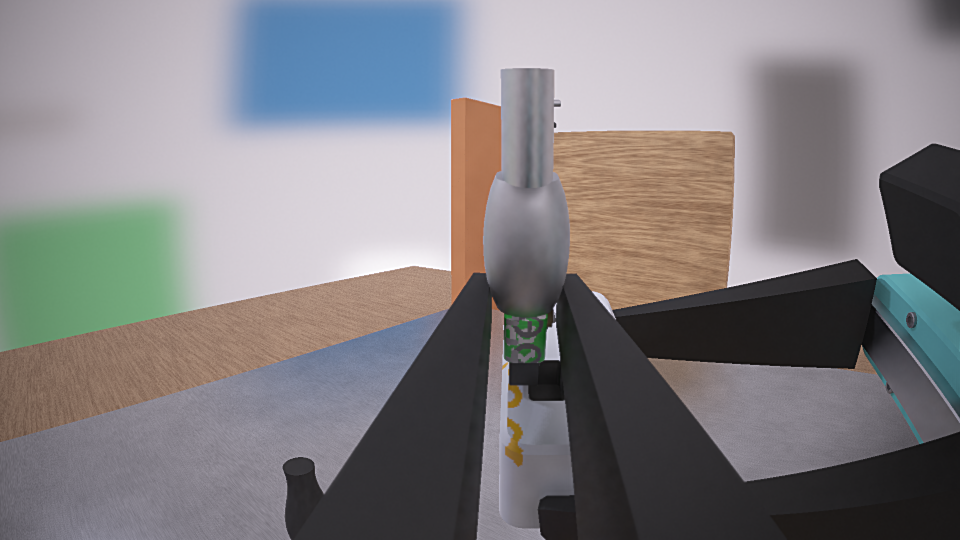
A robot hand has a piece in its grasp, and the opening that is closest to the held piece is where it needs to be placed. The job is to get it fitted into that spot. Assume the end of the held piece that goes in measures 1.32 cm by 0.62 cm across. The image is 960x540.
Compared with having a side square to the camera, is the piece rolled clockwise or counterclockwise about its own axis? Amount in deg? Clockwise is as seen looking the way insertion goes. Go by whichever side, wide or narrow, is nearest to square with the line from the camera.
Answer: Counterclockwise, 2 deg
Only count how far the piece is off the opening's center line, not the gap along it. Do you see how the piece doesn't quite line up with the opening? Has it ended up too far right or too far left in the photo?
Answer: It's ended up too far left.
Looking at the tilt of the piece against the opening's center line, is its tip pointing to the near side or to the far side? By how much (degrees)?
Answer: 0 deg
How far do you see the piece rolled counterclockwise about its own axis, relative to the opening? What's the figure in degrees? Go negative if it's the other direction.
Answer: 0
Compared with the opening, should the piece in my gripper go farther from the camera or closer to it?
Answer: It should go closer to the camera.
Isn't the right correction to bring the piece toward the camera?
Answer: Yes
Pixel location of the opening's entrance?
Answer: (546, 379)
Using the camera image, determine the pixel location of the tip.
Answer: (522, 368)
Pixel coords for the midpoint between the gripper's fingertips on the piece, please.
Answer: (524, 296)
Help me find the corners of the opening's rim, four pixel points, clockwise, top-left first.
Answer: (527, 360), (561, 360), (567, 400), (529, 400)
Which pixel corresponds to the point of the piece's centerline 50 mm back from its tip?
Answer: (527, 139)
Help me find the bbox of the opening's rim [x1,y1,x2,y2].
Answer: [527, 360, 567, 400]
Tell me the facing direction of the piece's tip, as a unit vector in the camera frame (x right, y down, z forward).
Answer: [0.02, 0.92, 0.39]
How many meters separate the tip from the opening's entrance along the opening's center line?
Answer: 0.0020 m
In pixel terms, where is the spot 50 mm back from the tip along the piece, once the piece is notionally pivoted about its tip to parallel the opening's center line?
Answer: (527, 139)
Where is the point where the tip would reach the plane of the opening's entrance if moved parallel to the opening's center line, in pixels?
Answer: (522, 375)
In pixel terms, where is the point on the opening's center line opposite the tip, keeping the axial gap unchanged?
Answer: (547, 372)
